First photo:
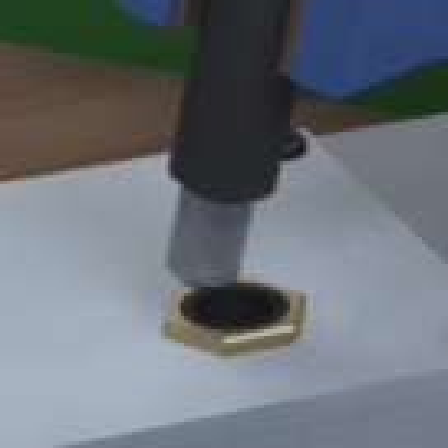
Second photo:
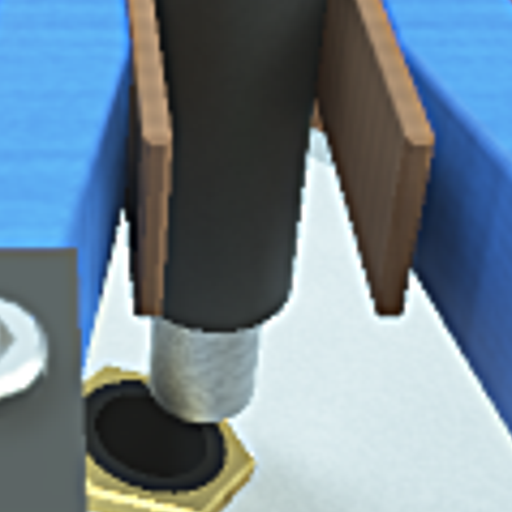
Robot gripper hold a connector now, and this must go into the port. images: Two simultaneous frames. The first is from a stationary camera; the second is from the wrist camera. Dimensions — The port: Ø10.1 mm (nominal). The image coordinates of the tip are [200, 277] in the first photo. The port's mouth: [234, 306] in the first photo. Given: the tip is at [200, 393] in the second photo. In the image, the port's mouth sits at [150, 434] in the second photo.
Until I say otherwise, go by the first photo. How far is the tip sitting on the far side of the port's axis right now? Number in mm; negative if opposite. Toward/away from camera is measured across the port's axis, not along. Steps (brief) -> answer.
The first photo: tip at [200, 277], port at [234, 306]
The second photo: tip at [200, 393], port at [150, 434]
Let g be the gap along the axis, d the offset away from the first photo's camera, and s the offset to the right in the first photo
s ≈ -4.1 mm
In the first photo it looks 3.6 mm out along the axis: 0.9 g + 0.43 d = 3.6
In the second photo it looks 4.7 mm out along the axis: 0.75 g - 0.45 d - 0.48 s = 4.7
Solving: g = 3.8 mm, d = 0.3 mm
So: 0.3
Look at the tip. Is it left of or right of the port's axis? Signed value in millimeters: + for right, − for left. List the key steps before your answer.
Tip at [200, 277], port at [234, 306]
Gap along the axis ≈ 3.8 mm
Pushed straight in, it lands at [200, 305]
Its miss has a component of 33.7 px left
Scale that way ≈ 8.14 px/mm
Offset = 33.7 / 8.14 = 4.1 mm
So: -4.1
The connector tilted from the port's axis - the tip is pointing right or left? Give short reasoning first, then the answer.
Tip at [200, 277]
30 mm back along its center line: [247, 58]
If it were straight, that would be at [196, 52]
The difference has a component of 50.5 px right
At about 8.3 px/mm, that's 50.5 / 8.3 = 6.1 mm
Its tail end leans asin(6.1 / 30) = 12° that way, so its tip points left
So: Left
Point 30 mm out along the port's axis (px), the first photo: [231, 82]
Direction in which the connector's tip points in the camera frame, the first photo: [-0.21, 0.91, 0.35]
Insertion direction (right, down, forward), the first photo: [-0.01, 0.94, 0.35]
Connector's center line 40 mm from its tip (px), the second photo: [232, 12]
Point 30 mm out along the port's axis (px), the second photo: [234, 152]
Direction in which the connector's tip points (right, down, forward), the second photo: [0.00, 0.86, 0.51]
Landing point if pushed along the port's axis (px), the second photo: [190, 425]
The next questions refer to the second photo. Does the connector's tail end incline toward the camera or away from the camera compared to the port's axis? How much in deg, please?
Toward, 8°
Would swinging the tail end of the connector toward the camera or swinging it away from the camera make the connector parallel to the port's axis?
Away
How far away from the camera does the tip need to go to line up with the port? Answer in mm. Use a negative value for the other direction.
-2.8
